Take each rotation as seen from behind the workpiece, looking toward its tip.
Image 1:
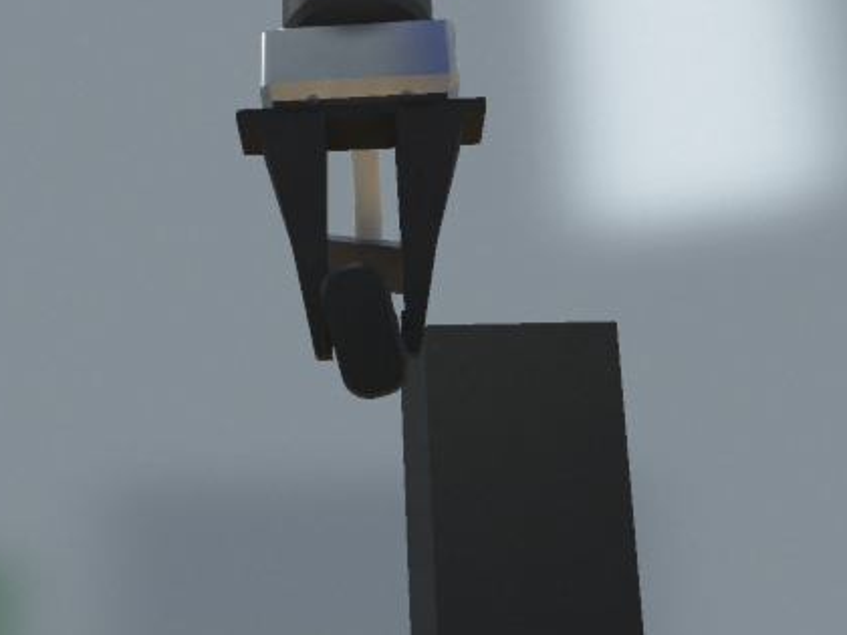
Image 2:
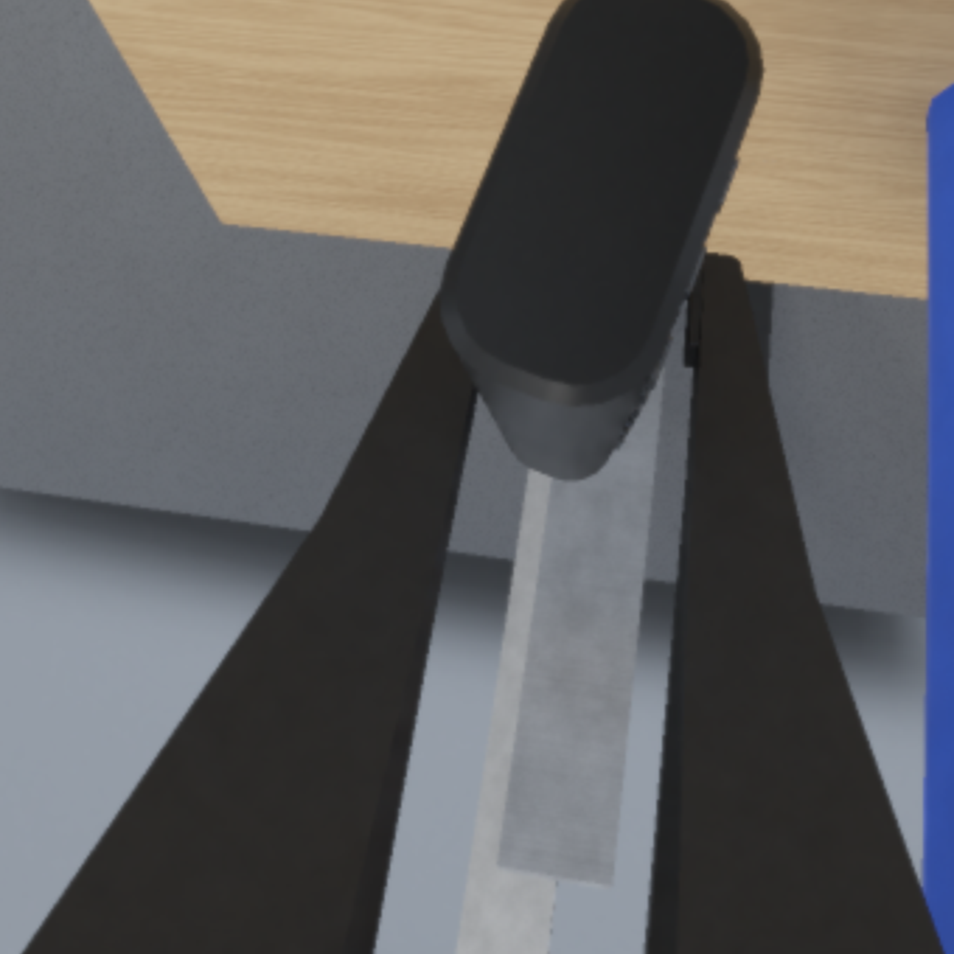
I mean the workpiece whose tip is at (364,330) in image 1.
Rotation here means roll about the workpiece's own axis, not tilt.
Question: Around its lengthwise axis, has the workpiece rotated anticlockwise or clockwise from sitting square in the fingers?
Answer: clockwise
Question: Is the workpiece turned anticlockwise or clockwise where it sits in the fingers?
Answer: clockwise
